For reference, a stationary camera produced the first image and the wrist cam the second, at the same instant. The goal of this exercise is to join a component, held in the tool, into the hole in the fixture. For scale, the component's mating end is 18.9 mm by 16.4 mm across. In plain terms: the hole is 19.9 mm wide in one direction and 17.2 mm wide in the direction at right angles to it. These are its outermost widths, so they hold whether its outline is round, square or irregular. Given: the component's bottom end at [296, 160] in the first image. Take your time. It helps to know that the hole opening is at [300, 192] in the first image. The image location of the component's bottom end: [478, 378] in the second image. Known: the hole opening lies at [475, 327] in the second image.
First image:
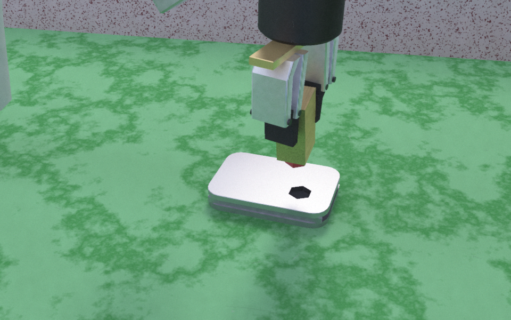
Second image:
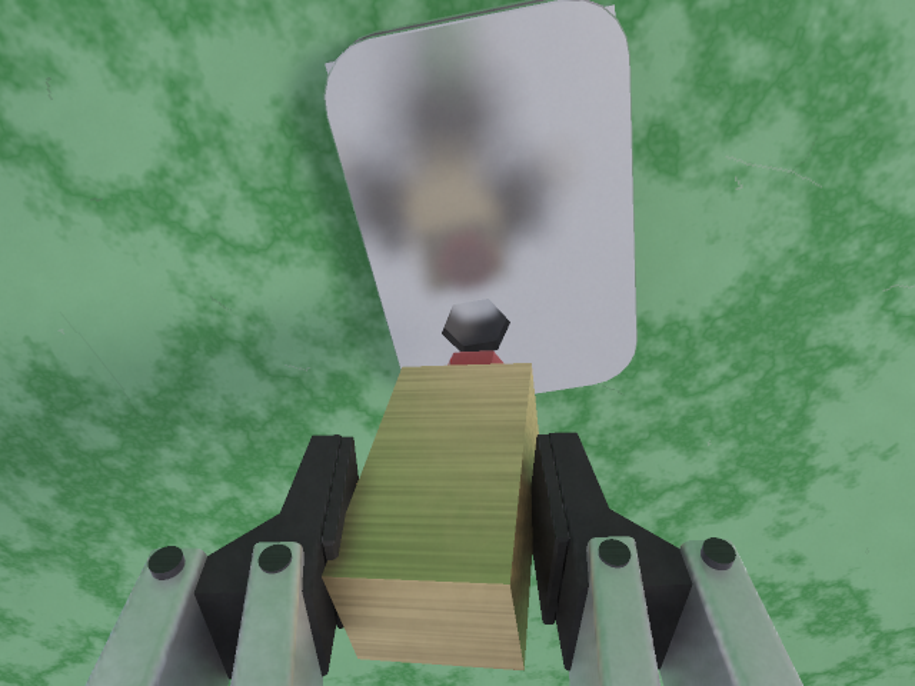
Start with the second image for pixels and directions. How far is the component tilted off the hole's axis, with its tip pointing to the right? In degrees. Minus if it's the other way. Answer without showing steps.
10
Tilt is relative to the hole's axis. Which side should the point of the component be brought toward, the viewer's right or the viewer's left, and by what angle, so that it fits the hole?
The viewer's left, 10°
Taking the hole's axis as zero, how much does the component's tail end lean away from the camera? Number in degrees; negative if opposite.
1
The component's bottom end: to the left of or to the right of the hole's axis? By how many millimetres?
0.3 mm left
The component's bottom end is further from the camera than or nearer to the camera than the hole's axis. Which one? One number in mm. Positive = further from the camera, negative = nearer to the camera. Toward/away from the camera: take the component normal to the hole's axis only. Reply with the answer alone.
-4.1
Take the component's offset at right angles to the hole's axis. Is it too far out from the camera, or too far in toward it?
Too far in toward the camera, 4.1 mm.
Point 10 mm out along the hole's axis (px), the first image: [300, 182]
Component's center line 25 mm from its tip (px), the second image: [463, 452]
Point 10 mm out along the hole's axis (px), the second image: [477, 347]
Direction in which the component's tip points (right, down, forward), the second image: [0.15, -0.57, 0.81]
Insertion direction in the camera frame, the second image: [-0.02, -0.55, 0.83]
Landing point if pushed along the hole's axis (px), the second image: [473, 315]
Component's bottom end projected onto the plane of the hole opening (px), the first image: [295, 191]
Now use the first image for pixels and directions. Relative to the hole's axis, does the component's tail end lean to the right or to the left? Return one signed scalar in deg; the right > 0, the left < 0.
-2
